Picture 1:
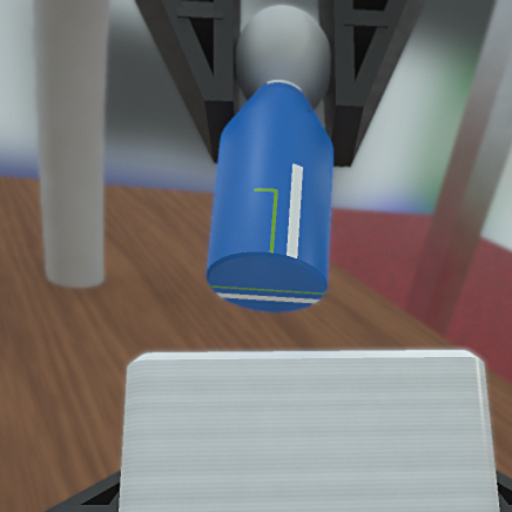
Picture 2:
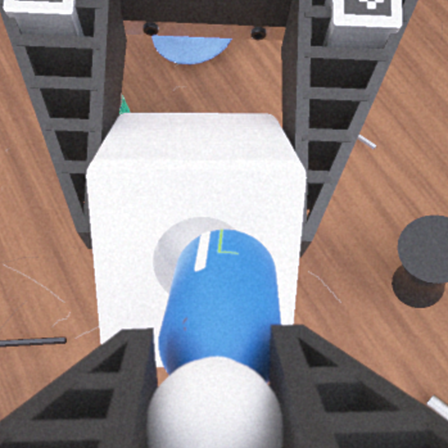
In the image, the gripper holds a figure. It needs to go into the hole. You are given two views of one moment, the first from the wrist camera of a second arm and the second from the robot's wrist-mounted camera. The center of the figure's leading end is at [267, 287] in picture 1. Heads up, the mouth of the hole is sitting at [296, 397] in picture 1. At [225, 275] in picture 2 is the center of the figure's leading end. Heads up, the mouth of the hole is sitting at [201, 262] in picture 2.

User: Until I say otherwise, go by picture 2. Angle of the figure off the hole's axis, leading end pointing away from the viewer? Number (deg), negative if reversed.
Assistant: 0
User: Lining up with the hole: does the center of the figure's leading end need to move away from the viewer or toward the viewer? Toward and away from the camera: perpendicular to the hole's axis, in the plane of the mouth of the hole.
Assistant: away
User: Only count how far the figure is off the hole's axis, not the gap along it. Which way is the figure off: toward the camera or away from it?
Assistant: Toward the camera, 5.2 mm.
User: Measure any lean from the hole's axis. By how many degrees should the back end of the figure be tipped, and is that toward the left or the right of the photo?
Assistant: 4°, toward the right.
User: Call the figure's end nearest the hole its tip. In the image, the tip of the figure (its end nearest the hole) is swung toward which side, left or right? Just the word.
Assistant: right
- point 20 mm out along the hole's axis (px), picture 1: [294, 289]
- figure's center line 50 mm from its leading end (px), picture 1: [285, 43]
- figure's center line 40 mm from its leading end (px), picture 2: [216, 404]
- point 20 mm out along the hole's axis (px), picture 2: [202, 305]
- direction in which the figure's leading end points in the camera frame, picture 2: [0.06, -0.46, 0.89]
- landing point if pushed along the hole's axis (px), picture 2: [222, 240]
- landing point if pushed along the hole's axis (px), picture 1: [267, 388]
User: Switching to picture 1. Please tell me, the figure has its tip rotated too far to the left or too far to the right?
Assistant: Too far to the left.
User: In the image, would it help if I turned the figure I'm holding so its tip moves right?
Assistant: Yes
